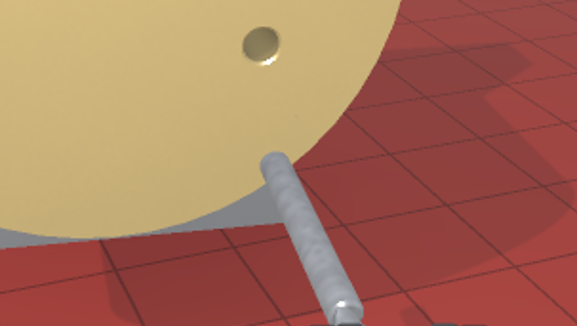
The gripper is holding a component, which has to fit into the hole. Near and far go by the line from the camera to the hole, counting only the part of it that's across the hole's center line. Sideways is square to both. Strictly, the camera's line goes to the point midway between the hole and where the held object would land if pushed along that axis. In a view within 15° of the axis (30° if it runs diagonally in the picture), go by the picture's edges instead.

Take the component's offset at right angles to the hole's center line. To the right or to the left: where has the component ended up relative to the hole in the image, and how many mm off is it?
To the left, 5 mm
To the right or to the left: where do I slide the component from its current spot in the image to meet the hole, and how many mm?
To the right, 5 mm
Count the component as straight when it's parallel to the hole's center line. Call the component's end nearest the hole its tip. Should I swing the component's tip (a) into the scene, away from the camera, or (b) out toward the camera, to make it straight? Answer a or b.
a
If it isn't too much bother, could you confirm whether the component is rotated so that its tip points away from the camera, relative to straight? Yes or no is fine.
No
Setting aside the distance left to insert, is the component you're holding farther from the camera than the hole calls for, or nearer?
Farther
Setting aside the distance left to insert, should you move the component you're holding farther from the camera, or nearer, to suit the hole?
Nearer
